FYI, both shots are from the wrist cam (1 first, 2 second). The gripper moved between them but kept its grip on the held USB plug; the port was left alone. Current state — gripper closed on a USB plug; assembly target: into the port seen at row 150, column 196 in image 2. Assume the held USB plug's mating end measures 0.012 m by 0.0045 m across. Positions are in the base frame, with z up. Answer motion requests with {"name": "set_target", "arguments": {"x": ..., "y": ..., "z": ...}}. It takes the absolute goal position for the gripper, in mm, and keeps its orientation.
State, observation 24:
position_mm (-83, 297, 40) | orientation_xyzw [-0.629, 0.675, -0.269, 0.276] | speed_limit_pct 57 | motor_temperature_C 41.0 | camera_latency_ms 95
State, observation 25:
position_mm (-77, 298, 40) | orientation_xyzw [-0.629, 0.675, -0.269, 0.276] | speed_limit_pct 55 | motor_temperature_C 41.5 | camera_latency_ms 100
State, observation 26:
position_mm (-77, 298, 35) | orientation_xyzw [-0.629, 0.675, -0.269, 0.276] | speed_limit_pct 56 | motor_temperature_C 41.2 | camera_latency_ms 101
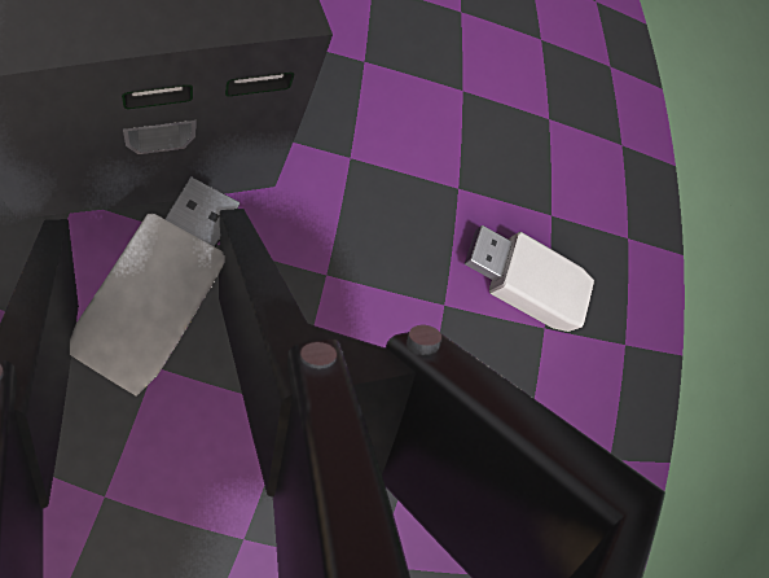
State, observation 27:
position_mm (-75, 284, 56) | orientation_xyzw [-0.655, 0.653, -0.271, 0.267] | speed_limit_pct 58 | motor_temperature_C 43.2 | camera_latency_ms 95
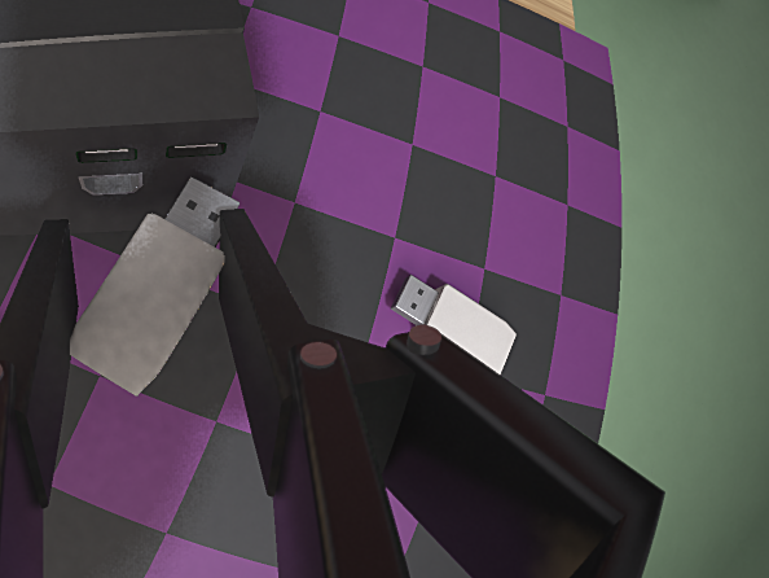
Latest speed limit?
58%
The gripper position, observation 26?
(-77, 298, 35)
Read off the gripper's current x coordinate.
-75 mm
